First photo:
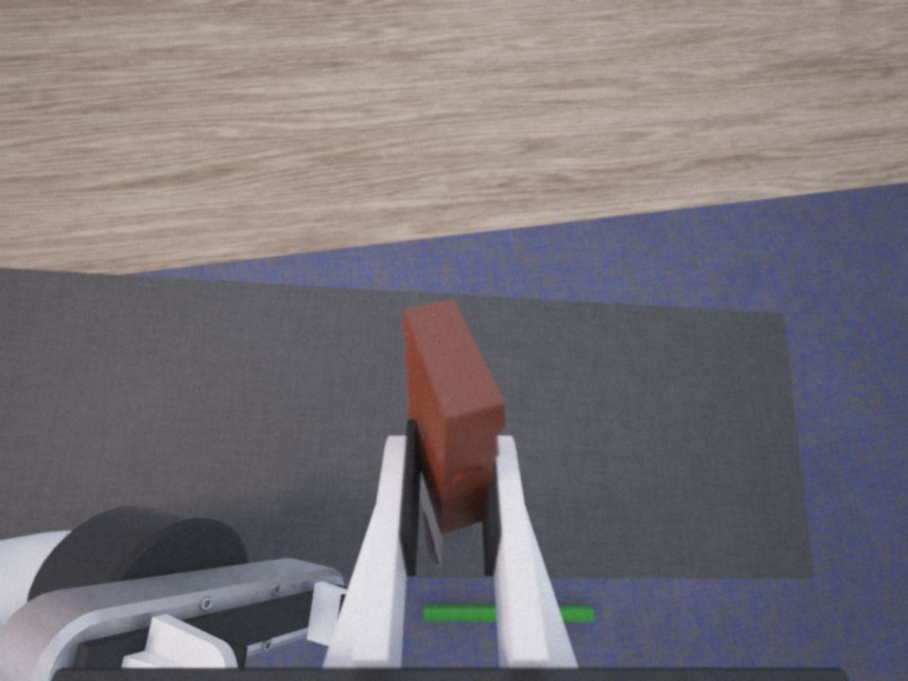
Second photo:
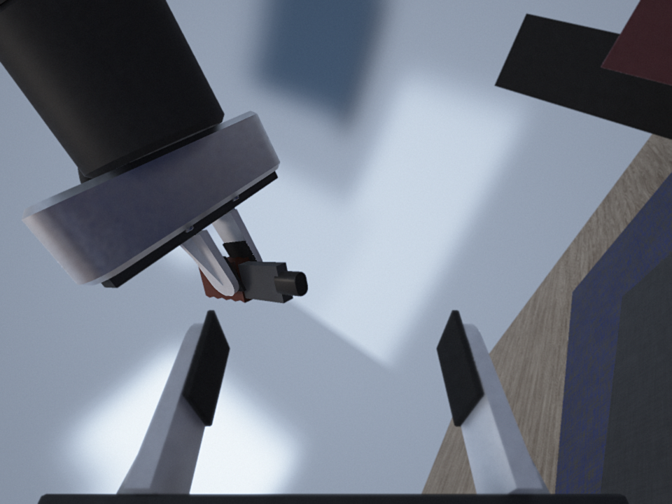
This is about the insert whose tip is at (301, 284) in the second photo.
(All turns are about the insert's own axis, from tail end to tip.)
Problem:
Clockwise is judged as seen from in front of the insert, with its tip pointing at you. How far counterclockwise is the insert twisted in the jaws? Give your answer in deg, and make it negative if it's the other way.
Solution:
-18.5

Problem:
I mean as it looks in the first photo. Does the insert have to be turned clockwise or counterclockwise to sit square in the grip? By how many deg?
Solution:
18.5 degrees clockwise

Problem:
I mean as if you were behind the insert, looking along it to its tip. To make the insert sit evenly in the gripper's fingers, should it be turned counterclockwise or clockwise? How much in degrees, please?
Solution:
18.5 degrees clockwise

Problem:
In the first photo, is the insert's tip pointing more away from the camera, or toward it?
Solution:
Away

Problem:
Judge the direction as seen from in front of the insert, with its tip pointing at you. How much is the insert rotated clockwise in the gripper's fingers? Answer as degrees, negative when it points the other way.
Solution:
+18.5
